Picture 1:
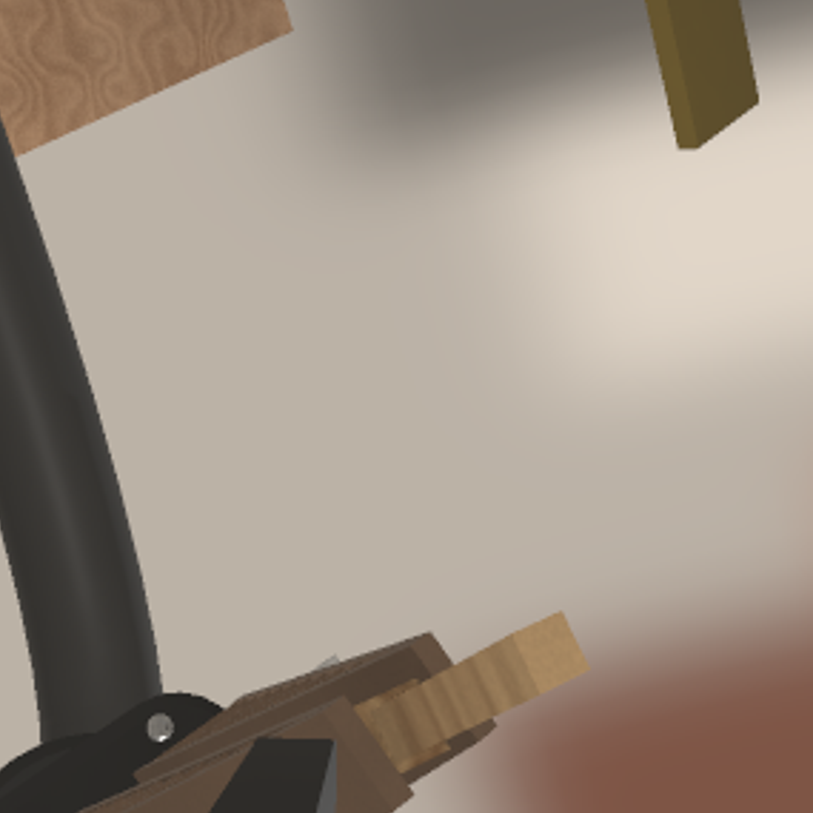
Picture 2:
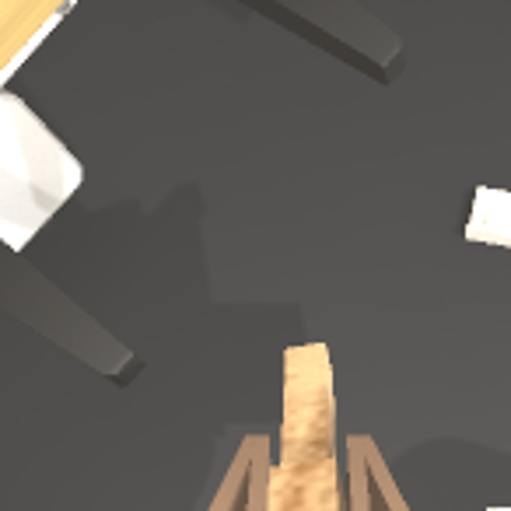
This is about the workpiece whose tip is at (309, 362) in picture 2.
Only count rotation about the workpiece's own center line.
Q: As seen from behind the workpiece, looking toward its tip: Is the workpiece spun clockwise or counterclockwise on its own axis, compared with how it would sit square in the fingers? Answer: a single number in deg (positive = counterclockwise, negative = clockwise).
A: 11

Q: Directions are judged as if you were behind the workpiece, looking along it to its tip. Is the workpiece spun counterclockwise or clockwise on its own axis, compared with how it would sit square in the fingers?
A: Counterclockwise

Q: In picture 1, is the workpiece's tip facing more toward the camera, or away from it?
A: Toward

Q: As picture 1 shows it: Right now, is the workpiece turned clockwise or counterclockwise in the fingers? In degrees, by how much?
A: 11° clockwise
